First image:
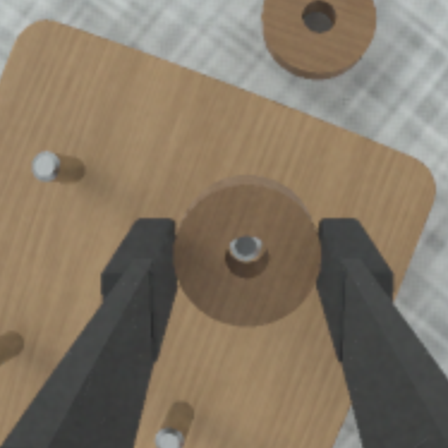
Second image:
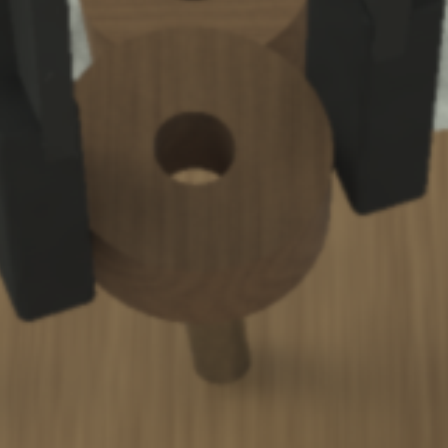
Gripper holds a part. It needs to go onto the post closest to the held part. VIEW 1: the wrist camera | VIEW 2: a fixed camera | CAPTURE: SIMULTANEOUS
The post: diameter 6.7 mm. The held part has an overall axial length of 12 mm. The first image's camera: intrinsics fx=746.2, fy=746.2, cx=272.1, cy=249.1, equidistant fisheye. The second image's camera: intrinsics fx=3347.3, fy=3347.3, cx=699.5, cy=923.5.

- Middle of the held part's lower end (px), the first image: (247, 242)
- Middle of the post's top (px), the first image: (245, 245)
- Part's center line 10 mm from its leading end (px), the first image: (247, 255)
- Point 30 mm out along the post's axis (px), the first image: (239, 256)
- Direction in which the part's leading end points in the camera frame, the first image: [-0.03, -0.26, 0.97]
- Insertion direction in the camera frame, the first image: [0.00, -0.07, 1.00]
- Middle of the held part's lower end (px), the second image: (196, 204)
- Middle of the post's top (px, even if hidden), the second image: (198, 228)
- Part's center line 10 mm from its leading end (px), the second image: (194, 157)
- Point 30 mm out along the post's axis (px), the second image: (164, 37)
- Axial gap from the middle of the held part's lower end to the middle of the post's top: 2.8 mm
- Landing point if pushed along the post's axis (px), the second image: (199, 221)
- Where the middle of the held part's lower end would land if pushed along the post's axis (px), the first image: (247, 241)

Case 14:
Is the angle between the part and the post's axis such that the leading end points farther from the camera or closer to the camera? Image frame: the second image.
Farther

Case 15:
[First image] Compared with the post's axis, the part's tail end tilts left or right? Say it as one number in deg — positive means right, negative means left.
2
